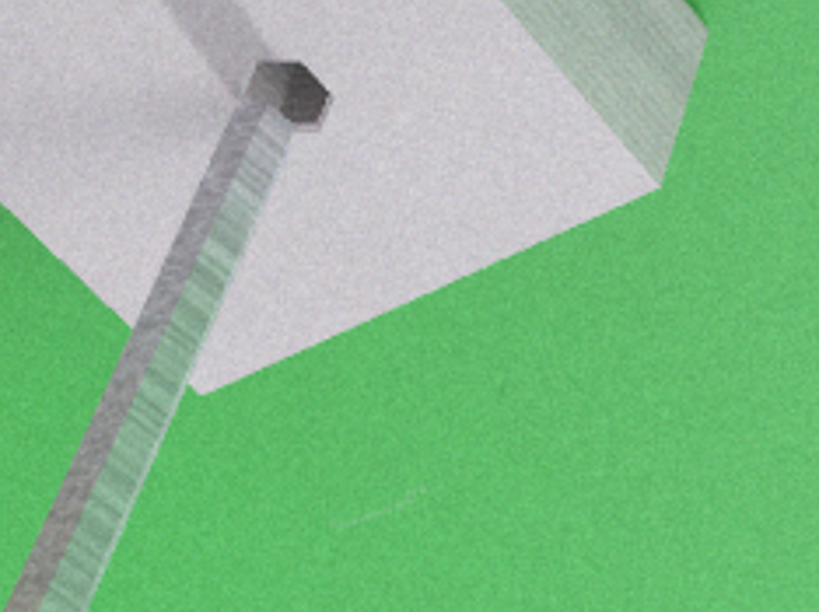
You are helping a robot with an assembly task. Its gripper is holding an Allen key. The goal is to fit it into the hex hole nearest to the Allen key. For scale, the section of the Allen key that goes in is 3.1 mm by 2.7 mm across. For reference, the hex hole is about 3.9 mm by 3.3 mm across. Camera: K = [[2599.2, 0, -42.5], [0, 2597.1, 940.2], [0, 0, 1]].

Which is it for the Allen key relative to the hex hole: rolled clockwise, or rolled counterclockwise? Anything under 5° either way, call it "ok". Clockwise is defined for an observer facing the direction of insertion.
Counterclockwise
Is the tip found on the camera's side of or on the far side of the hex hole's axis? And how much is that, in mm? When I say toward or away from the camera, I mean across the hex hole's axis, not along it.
Far side, 1 mm
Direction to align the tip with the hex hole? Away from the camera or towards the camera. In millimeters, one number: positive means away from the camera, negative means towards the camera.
-1
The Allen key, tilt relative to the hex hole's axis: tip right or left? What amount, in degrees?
Right, 1°
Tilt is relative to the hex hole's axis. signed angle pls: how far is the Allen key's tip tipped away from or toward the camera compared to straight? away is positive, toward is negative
-3°
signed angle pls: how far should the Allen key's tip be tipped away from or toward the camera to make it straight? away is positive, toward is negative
+3°
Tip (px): (264, 126)
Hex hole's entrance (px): (285, 97)
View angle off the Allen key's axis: 48°
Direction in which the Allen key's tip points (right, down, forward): [0.37, -0.84, 0.40]
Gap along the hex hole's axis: 1 mm
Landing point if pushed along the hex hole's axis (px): (273, 105)
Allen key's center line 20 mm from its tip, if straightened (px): (117, 479)
